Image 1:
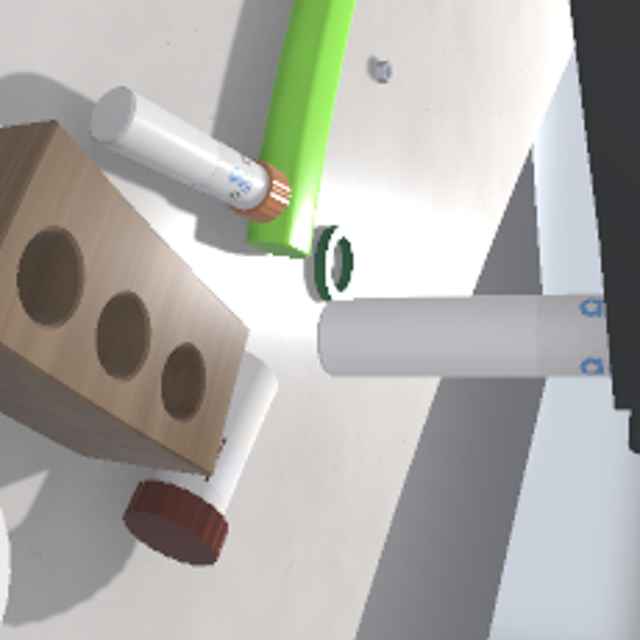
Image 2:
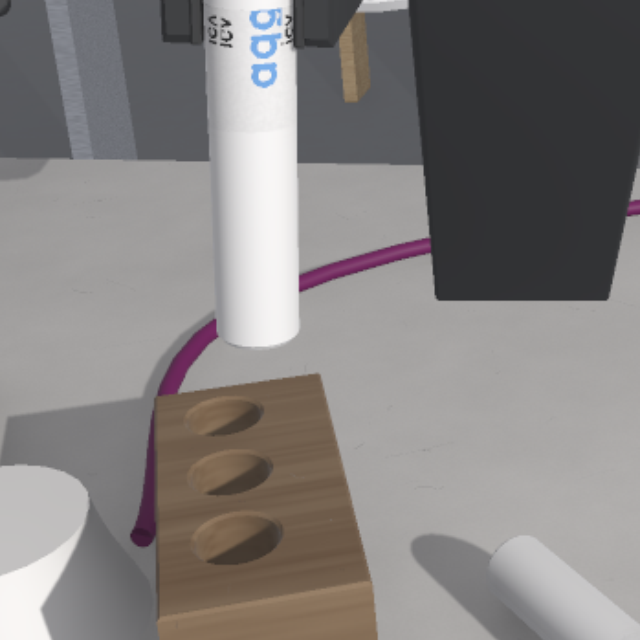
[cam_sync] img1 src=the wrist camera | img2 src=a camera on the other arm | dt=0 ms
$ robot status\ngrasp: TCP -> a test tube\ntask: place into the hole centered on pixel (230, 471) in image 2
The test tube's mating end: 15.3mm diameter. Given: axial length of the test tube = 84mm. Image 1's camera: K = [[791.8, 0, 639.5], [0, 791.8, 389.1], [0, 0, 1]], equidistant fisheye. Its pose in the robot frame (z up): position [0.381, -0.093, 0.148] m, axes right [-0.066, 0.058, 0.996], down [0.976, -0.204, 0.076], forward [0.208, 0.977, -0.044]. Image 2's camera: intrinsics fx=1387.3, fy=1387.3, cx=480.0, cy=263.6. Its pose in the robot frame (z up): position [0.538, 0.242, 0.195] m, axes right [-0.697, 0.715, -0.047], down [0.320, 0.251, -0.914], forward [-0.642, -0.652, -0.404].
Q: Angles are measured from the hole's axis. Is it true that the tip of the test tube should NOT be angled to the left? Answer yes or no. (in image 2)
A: yes
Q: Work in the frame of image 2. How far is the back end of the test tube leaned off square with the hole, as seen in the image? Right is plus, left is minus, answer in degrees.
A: 5.0°
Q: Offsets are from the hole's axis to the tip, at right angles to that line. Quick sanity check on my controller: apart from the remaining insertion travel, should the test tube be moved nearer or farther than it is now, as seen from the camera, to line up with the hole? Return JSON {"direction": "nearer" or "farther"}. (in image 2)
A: {"direction": "farther"}
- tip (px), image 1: (330, 338)
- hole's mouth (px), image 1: (124, 336)
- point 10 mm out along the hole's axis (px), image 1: (163, 339)
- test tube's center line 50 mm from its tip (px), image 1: (585, 335)
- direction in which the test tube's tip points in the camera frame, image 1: [-1.00, 0.00, 0.00]
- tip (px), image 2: (258, 333)
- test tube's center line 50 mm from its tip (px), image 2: (251, 72)
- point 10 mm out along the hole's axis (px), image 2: (224, 429)
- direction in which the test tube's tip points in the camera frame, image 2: [-0.04, 0.92, 0.40]
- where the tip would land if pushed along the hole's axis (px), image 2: (279, 505)
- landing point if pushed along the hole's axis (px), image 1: (175, 328)
